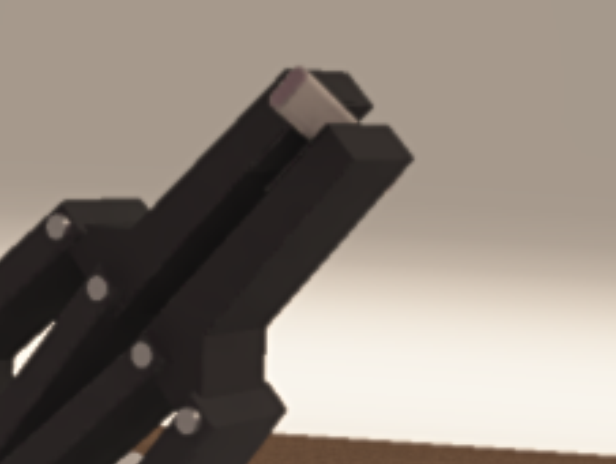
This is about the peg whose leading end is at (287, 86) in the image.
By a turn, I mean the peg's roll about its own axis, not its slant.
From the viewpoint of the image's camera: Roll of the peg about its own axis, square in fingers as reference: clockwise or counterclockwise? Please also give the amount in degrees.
counterclockwise, 12°

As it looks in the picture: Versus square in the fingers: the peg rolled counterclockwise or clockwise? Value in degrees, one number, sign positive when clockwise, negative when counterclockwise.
-12

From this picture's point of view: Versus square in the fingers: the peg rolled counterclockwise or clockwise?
counterclockwise
